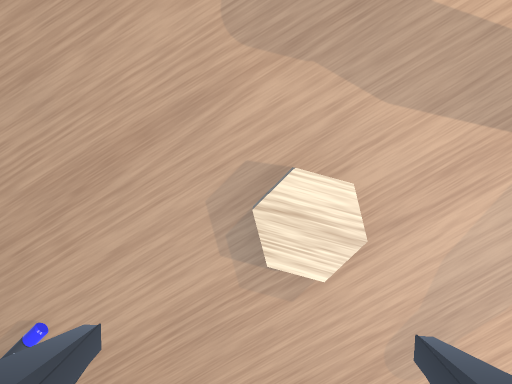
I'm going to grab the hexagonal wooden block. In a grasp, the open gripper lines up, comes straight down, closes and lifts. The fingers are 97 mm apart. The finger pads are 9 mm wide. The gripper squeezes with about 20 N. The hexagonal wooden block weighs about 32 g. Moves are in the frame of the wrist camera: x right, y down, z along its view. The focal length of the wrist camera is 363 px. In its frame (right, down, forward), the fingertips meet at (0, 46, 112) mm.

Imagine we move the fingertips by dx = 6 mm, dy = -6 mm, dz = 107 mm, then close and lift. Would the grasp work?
No.
